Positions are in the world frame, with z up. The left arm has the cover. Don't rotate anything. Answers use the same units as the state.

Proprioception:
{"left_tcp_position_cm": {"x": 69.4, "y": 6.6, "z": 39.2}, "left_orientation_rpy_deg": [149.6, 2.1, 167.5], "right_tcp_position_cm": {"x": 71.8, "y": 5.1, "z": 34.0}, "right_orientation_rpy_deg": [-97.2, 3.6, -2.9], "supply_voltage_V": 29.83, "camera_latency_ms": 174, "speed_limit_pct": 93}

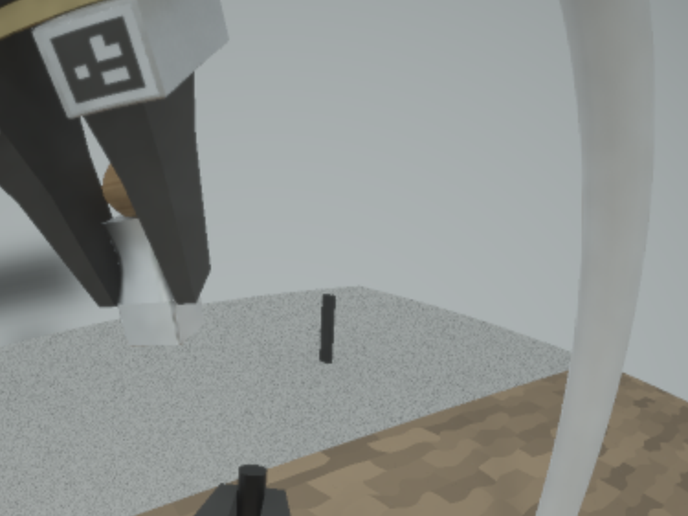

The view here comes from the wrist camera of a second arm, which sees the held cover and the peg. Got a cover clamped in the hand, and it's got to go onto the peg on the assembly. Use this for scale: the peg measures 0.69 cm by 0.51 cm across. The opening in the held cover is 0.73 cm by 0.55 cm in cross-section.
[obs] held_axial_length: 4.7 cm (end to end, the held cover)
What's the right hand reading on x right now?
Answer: 71.8
